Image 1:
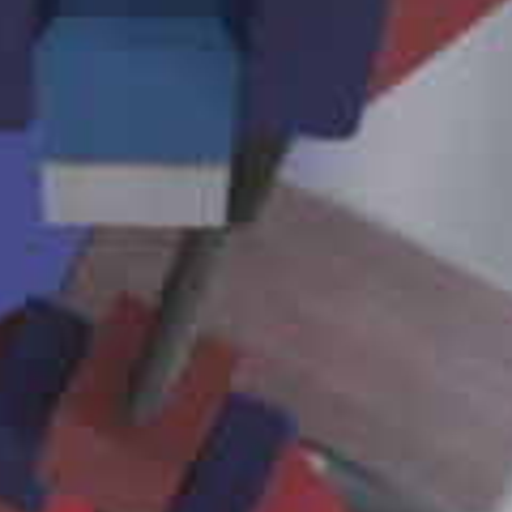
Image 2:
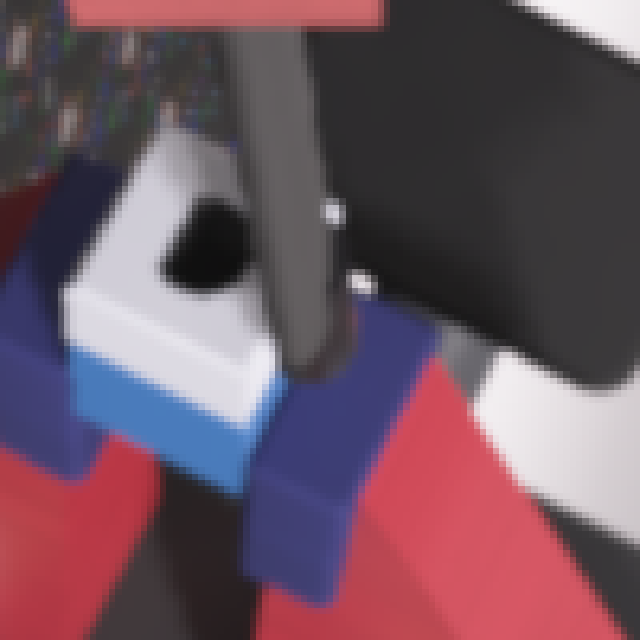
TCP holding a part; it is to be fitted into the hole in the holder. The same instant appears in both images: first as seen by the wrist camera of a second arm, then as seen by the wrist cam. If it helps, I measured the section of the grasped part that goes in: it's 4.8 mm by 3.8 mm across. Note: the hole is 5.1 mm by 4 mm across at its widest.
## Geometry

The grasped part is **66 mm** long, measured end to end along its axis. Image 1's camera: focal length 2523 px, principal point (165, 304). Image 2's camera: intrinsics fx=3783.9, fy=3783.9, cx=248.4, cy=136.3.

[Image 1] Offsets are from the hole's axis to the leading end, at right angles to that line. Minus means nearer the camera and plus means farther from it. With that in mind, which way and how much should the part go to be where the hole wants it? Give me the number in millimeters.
-2.7 mm
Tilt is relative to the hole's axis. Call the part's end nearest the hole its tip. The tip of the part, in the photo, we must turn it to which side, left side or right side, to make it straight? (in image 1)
left
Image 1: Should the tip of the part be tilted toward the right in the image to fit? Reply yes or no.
no
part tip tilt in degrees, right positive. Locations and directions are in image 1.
6.2
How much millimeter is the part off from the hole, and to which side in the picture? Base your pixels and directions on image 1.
6.5 mm to the right
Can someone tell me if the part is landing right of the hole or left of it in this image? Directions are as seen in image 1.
It's landing right of it.
